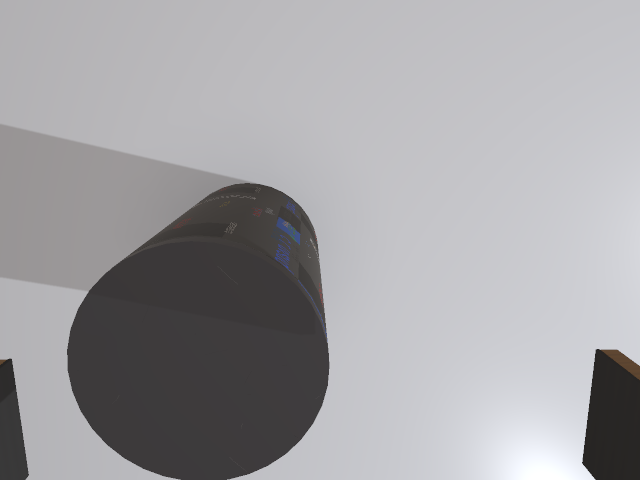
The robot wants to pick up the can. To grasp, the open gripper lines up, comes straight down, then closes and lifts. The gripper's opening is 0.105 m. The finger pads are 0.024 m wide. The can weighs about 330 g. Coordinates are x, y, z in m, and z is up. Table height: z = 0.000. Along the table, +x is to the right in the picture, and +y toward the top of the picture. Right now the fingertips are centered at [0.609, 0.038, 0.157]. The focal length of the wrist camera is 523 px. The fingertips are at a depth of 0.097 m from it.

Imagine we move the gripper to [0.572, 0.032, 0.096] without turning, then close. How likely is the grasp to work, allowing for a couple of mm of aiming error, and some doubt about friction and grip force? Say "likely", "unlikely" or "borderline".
likely
